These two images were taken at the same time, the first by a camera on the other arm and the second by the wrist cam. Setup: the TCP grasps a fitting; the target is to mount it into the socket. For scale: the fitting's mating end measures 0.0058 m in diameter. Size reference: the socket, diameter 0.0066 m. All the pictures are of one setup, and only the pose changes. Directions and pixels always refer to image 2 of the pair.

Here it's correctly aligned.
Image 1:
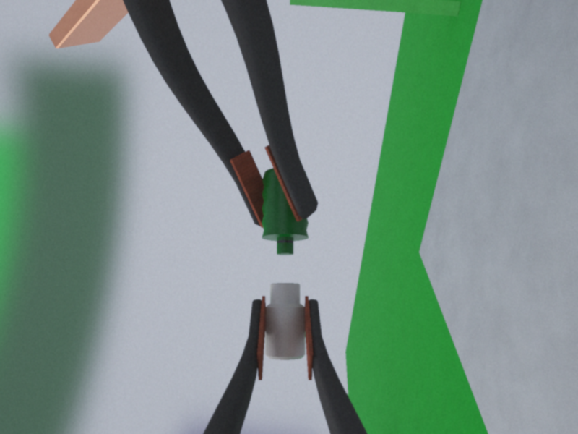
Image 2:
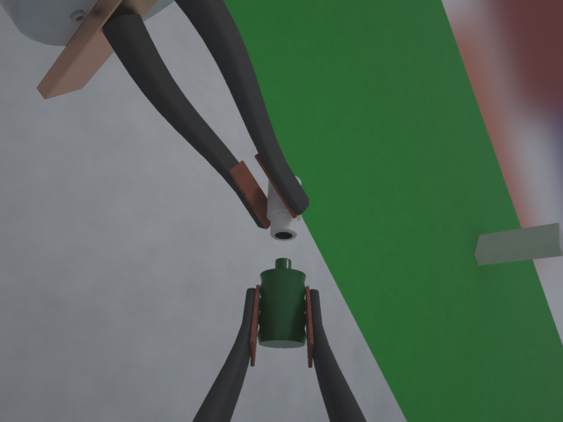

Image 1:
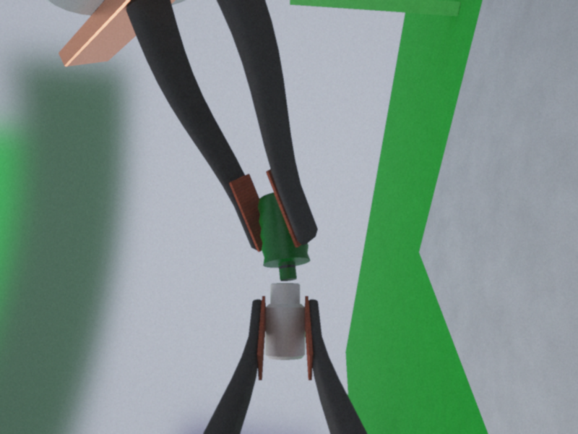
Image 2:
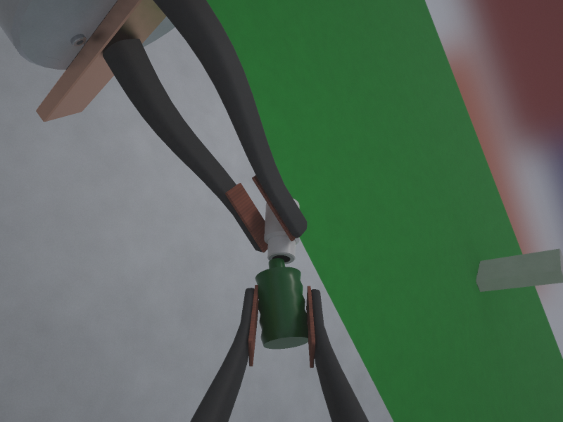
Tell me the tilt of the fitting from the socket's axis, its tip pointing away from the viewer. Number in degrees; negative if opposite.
0

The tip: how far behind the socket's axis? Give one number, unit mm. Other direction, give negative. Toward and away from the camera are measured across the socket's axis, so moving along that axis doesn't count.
-0.3

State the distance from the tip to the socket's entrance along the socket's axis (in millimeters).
1.1

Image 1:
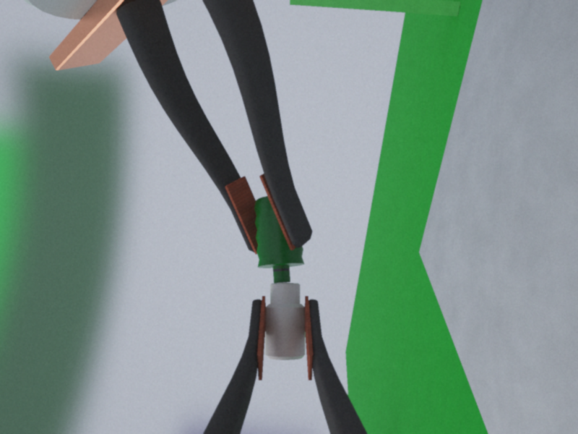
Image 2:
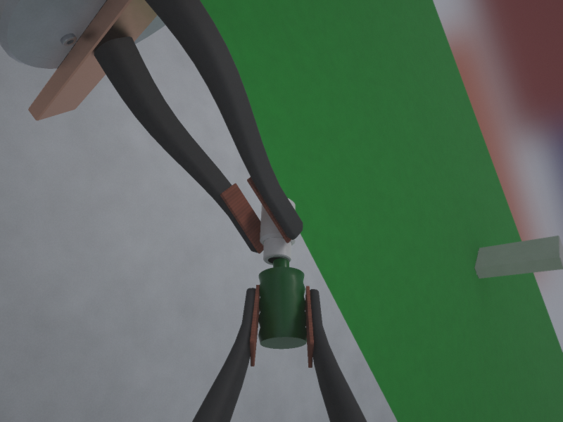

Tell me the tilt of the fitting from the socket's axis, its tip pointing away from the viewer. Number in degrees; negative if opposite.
3

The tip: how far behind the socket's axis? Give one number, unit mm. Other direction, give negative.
0.0

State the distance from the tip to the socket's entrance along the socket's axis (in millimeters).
0.3
